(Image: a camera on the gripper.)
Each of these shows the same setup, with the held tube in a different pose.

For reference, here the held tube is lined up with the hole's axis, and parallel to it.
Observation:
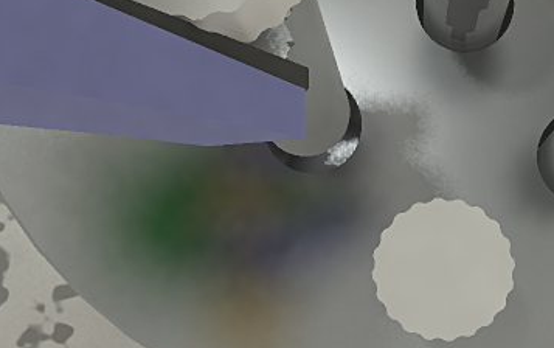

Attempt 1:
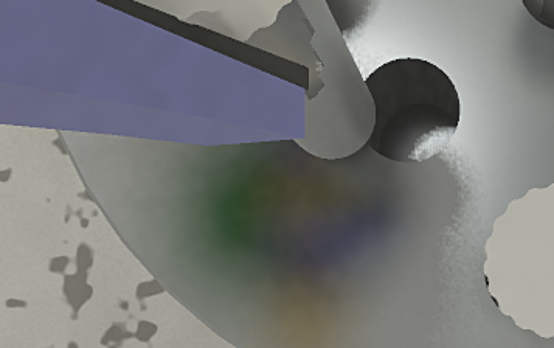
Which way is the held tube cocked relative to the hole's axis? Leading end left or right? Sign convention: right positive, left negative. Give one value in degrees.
0
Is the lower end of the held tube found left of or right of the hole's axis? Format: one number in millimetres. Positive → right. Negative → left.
-12.1
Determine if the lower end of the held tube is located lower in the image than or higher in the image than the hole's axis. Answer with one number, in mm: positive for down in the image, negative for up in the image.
1.1
